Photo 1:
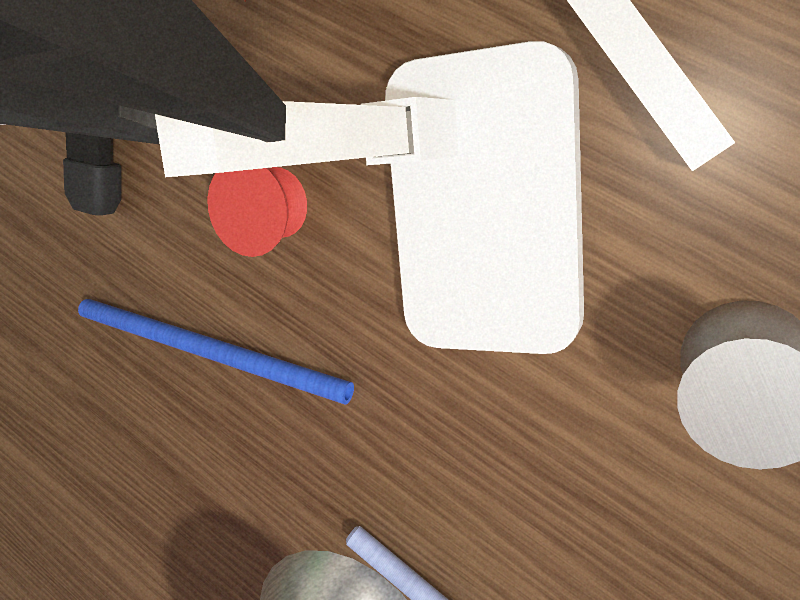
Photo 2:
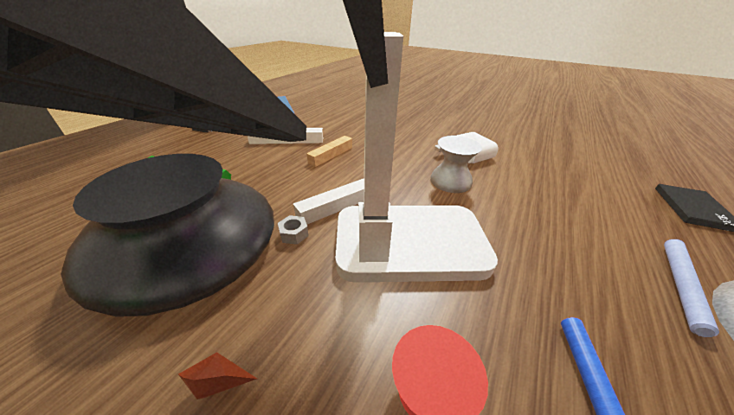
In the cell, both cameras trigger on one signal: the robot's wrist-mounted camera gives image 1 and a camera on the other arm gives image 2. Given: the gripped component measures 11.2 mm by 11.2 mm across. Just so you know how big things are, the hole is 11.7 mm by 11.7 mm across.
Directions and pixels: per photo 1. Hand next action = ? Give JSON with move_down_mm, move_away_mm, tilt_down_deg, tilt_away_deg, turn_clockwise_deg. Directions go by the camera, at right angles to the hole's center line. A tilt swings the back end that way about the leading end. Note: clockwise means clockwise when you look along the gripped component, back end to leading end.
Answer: {"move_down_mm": 0.0, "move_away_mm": 0.0, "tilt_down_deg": 0, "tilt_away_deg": 0, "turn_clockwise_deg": 0}
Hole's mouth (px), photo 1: (390, 132)
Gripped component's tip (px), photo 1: (387, 132)
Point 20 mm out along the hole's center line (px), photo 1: (352, 133)
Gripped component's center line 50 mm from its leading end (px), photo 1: (269, 136)
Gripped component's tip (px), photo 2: (375, 208)
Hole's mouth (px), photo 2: (375, 211)
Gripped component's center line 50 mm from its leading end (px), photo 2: (380, 103)
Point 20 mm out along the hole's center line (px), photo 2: (376, 176)
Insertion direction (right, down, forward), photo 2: [-0.02, 0.79, 0.61]
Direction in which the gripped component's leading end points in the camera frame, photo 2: [-0.02, 0.79, 0.61]
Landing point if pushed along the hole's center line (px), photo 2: (375, 211)
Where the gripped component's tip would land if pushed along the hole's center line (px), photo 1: (390, 132)
